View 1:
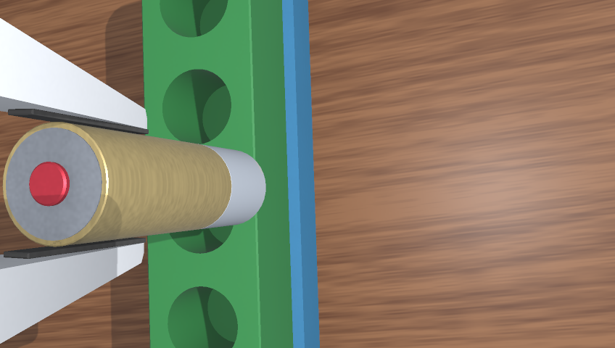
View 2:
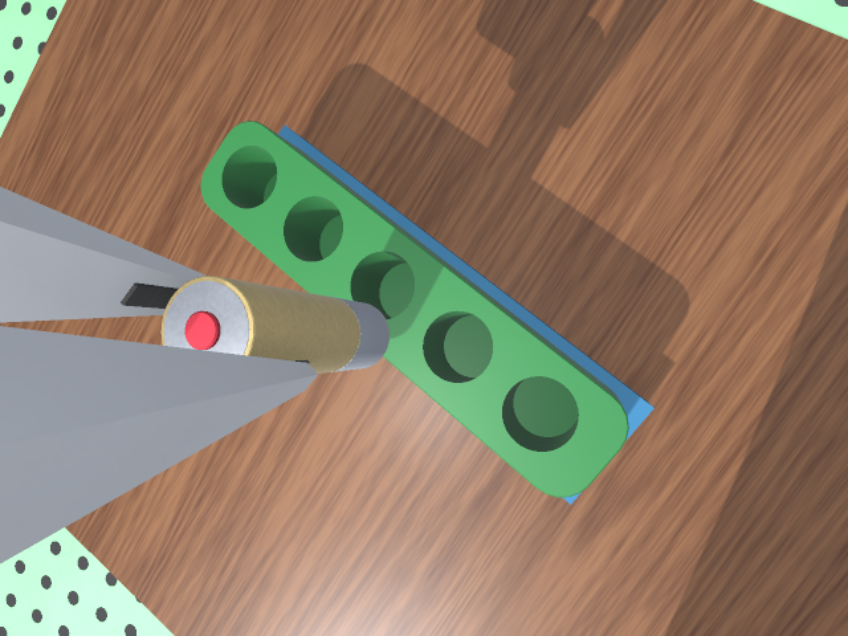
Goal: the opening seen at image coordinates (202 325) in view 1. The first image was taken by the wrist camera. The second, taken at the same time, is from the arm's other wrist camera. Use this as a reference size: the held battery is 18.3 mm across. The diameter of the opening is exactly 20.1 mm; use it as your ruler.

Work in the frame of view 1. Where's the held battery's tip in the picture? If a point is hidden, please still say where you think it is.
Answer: (231, 187)
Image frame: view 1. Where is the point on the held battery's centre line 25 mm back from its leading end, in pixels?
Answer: (182, 186)
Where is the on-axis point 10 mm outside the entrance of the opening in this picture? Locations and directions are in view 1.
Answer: (184, 333)
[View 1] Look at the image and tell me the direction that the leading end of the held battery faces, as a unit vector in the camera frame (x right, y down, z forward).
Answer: [0.29, 0.03, 0.96]
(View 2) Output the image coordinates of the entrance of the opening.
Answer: (312, 229)
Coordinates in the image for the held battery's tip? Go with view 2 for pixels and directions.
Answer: (358, 335)
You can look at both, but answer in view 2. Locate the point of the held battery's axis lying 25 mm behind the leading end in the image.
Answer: (317, 334)
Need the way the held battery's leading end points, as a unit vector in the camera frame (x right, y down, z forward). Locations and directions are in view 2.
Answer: [0.29, 0.03, 0.96]
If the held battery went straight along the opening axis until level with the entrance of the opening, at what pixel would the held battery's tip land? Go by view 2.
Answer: (371, 336)
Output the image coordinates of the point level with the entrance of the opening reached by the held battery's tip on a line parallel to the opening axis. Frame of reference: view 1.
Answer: (246, 187)
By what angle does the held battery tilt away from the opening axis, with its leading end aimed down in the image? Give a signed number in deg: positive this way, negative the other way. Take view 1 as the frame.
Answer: 0
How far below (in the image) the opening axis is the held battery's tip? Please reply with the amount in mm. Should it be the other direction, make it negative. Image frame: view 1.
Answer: -31.9
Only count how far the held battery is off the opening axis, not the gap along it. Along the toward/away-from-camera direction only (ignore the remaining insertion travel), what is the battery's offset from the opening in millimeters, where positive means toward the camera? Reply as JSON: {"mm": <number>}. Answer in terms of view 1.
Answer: {"mm": 20.3}
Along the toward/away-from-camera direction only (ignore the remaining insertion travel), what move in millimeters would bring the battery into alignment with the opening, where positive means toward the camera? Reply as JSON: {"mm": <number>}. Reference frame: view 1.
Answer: {"mm": -20.3}
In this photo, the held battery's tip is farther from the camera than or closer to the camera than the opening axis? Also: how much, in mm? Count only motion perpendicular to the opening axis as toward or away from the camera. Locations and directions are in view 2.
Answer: 26.9 mm closer
